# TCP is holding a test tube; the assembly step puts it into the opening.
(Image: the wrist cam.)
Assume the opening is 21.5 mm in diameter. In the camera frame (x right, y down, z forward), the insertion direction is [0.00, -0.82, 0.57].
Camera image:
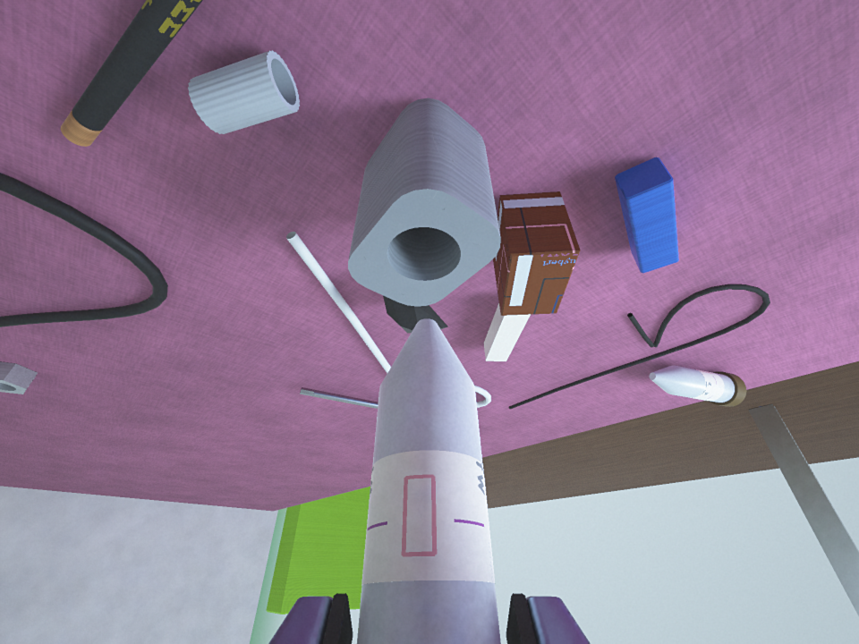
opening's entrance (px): (424, 256)
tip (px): (426, 325)
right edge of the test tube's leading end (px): (437, 325)
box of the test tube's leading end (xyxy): [416, 318, 437, 331]
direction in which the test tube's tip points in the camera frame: [-0.01, -0.77, 0.64]
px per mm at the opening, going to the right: 3.4
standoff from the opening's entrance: 24.7 mm
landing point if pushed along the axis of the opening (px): (427, 255)
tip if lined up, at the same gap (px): (423, 325)

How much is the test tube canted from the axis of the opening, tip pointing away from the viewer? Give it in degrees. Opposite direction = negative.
5

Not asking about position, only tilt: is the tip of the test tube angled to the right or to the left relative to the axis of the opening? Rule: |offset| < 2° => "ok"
ok

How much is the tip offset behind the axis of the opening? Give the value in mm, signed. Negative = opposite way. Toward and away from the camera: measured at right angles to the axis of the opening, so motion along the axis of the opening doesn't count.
-0.3
